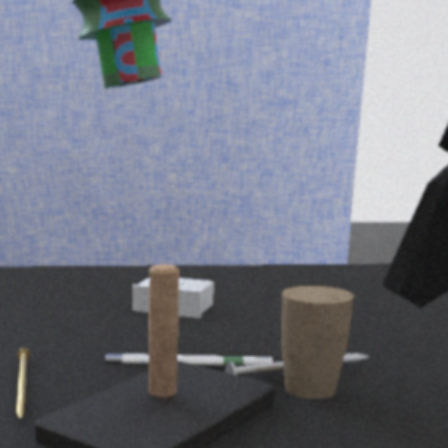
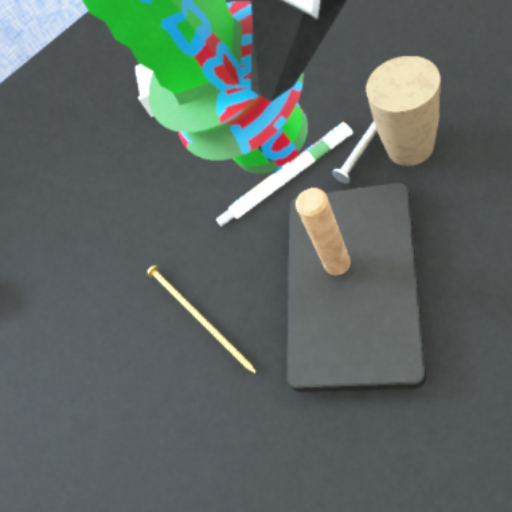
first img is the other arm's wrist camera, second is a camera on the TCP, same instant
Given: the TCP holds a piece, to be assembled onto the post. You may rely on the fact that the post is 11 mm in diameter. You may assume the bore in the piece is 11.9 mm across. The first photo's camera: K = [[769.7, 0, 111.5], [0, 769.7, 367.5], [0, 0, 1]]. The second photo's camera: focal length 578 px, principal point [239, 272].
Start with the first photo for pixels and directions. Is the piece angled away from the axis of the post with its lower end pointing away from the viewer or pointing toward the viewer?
Toward
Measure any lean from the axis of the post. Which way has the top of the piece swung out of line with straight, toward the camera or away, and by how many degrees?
Away from the camera, 3°
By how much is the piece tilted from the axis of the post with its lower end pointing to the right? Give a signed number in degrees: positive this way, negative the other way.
10
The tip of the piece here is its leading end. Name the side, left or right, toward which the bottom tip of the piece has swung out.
right
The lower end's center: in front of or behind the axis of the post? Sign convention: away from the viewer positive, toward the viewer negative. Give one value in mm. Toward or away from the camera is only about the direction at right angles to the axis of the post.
-21.7
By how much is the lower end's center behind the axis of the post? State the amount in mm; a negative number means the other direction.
-21.7
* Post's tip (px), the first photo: [164, 266]
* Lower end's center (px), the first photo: [133, 83]
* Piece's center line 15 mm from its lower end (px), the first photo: [125, 32]
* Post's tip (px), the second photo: [310, 200]
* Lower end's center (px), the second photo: [270, 137]
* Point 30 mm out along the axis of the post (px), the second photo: [288, 146]
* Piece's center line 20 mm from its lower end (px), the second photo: [226, 84]
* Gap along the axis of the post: 63.4 mm
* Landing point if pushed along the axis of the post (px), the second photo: [325, 260]
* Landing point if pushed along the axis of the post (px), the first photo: [133, 280]
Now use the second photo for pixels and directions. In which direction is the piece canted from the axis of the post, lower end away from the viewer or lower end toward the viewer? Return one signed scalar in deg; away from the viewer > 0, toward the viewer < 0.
0
